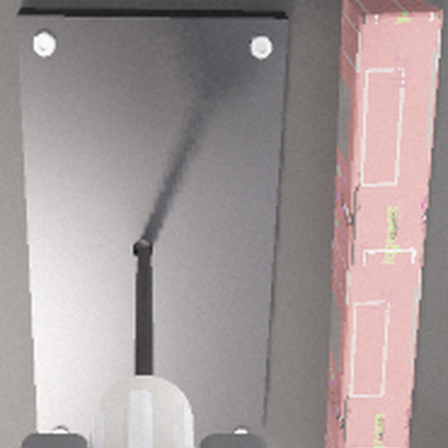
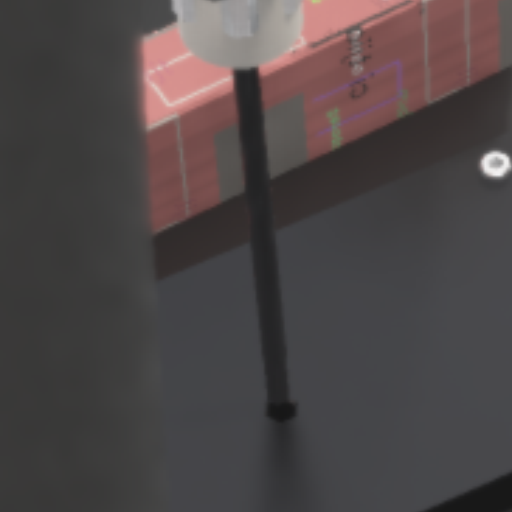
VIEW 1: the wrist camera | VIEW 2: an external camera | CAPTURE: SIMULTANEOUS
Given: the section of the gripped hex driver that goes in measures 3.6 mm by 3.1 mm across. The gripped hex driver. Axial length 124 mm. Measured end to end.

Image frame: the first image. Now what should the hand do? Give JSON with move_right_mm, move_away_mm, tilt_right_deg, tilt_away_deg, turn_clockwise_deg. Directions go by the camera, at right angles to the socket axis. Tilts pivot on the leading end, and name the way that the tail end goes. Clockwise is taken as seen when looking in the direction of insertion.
{"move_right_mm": -0.3, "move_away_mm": 0.1, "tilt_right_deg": 0, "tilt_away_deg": 0, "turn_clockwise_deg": 0}
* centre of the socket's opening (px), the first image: (143, 249)
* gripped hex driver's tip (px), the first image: (144, 253)
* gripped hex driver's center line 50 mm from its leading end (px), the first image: (144, 343)
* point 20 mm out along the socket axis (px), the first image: (142, 282)
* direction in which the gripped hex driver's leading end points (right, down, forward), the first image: [-0.02, -0.53, 0.85]
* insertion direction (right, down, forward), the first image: [-0.02, -0.54, 0.84]
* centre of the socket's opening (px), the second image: (281, 408)
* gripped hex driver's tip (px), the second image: (278, 396)
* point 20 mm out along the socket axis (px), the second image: (273, 324)
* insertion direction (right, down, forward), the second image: [0.03, 0.53, 0.85]
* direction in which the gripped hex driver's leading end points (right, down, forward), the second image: [0.03, 0.53, 0.85]
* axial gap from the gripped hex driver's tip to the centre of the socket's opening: 2.7 mm
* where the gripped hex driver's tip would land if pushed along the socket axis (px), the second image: (279, 407)
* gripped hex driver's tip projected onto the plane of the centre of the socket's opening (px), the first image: (144, 249)
